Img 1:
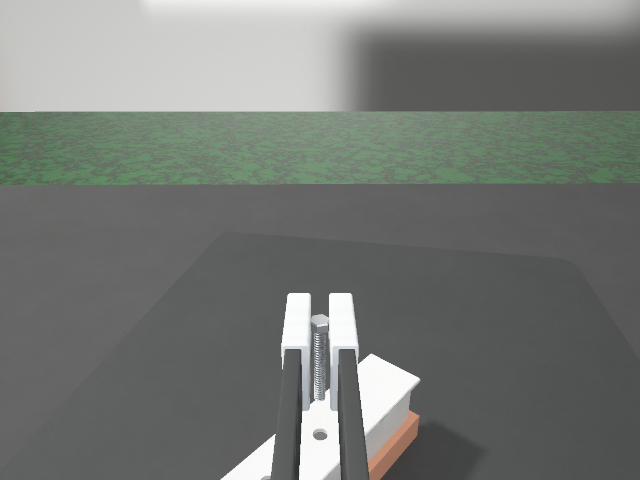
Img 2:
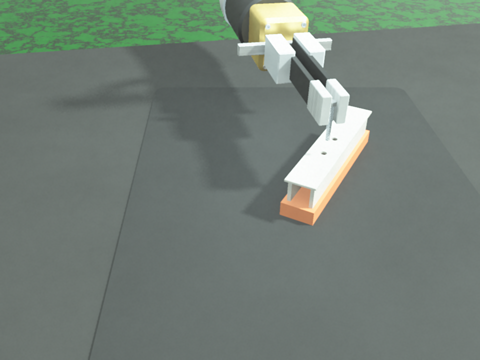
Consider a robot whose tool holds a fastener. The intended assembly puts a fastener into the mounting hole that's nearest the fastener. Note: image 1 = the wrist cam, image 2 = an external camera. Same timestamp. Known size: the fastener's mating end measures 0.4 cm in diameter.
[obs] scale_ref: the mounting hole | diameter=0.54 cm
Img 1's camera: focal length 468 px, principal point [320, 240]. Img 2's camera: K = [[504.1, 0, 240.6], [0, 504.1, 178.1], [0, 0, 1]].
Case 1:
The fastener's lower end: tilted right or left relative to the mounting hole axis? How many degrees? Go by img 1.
0°
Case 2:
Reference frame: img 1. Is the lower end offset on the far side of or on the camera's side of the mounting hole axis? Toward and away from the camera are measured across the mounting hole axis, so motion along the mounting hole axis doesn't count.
far side
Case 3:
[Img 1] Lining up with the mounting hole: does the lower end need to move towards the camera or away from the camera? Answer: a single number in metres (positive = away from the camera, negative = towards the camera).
-0.0031
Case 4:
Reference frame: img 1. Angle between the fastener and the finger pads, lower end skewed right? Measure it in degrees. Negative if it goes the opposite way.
0
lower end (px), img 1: [319, 398]
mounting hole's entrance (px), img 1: [320, 434]
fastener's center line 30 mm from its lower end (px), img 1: [319, 326]
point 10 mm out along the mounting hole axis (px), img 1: [320, 413]
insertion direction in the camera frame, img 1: [0.00, 0.91, 0.42]
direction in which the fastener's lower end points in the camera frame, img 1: [0.00, 0.91, 0.42]
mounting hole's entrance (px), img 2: [323, 153]
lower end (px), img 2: [327, 139]
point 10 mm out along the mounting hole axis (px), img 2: [325, 142]
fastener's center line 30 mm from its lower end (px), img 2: [332, 104]
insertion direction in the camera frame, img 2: [-0.02, 0.82, 0.57]
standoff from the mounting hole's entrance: 0.0138 m
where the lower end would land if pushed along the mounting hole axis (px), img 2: [325, 155]
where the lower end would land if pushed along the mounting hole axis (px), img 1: [319, 427]
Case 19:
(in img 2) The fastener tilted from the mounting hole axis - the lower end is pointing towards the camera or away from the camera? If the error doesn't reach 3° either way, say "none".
none
